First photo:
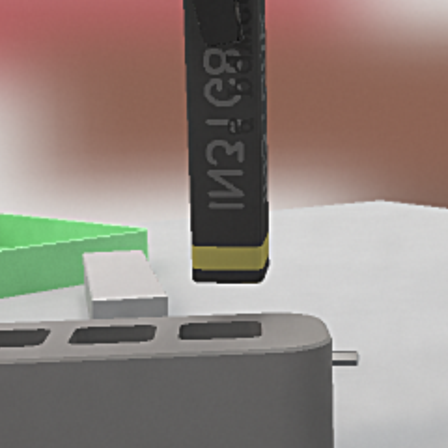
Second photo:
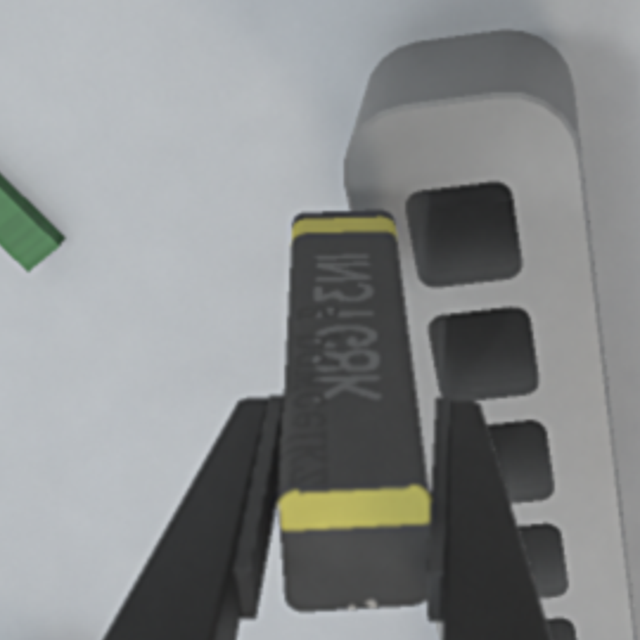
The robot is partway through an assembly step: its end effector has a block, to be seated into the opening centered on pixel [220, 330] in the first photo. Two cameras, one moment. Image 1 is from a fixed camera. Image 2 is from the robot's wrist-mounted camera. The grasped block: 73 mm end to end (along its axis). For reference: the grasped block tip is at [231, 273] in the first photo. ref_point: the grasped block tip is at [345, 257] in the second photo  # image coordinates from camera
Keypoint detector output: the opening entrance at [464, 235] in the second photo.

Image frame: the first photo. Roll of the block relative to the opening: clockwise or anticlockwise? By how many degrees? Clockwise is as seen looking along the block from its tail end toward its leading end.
Clockwise, 9 degrees

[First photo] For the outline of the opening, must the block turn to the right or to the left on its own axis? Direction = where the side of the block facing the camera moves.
Right

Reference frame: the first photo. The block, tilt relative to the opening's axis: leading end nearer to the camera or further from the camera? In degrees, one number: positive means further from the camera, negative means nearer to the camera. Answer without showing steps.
8

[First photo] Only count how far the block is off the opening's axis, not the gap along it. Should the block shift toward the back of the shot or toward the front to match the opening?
Toward the front

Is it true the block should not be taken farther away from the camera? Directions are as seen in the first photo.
Yes
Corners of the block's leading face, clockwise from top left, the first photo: [202, 263], [270, 264], [262, 284], [190, 283]
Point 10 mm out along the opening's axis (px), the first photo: [218, 281]
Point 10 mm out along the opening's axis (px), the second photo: [462, 264]
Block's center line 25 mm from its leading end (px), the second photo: [348, 334]
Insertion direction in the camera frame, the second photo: [0.03, -0.49, 0.87]
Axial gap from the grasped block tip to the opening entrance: 8.8 mm
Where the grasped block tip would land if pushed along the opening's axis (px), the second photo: [351, 233]
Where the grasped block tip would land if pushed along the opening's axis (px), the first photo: [232, 313]

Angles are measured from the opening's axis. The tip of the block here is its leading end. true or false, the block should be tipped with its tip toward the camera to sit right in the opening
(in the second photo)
true

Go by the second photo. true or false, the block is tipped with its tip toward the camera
false
